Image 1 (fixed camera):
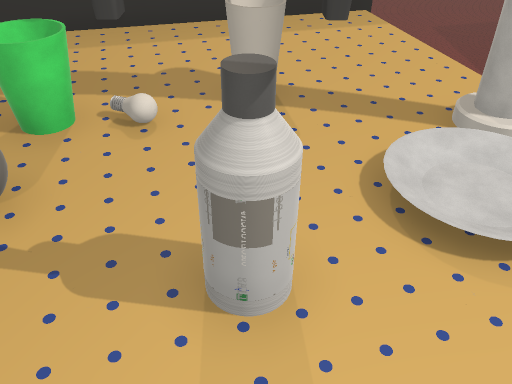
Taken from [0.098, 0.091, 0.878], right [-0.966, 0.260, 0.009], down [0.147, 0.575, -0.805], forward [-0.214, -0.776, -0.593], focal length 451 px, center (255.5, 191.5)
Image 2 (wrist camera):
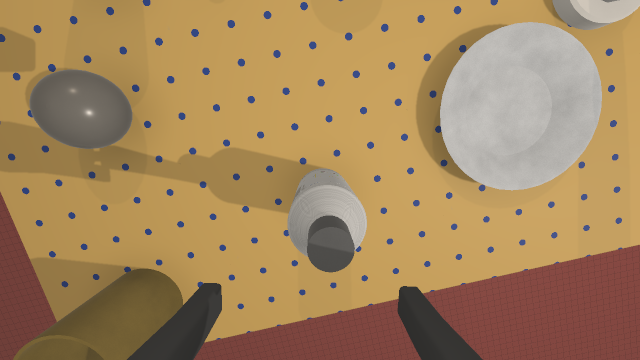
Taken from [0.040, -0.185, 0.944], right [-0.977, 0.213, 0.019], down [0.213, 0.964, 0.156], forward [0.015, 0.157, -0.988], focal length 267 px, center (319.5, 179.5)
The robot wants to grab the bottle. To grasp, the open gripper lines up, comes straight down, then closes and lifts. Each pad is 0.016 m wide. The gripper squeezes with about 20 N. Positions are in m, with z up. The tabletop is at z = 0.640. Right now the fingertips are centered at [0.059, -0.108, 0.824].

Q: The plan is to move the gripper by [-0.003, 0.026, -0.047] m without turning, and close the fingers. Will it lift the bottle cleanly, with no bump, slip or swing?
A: No

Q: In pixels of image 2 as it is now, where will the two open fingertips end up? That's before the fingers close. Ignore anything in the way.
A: [260, 289] and [387, 291]
